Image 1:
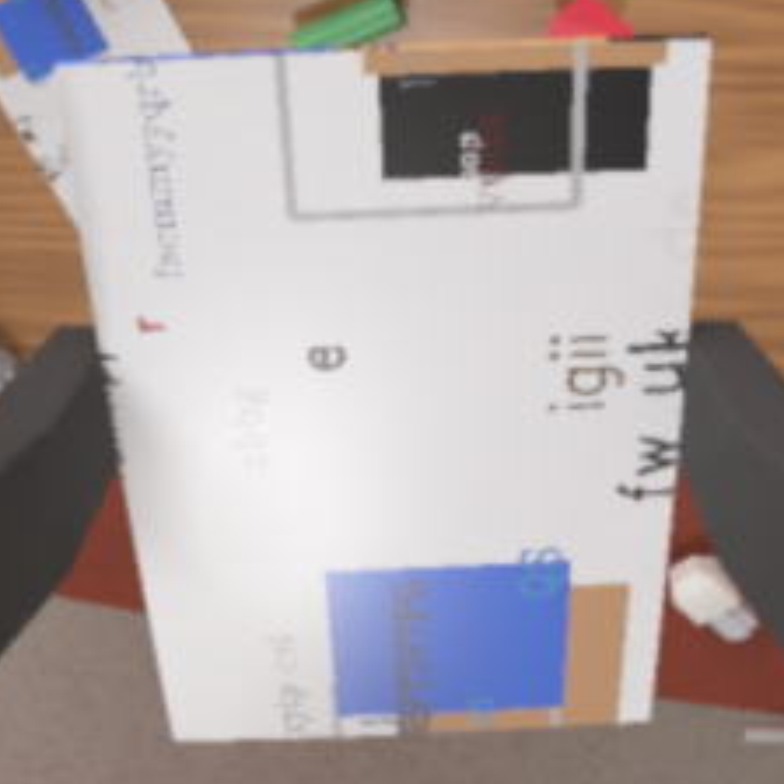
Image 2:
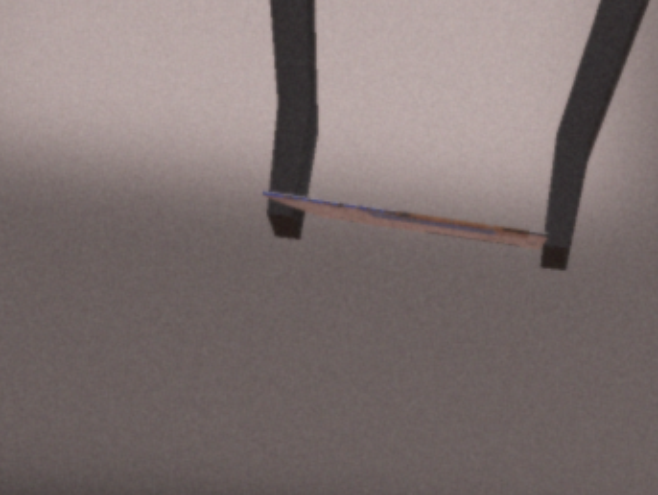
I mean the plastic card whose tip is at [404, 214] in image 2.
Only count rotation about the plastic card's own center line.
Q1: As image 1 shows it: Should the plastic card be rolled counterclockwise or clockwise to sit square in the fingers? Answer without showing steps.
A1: Clockwise

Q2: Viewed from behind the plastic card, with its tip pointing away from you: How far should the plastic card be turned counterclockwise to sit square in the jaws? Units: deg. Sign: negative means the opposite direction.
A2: -2

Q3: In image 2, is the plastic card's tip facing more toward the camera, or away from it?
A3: Toward
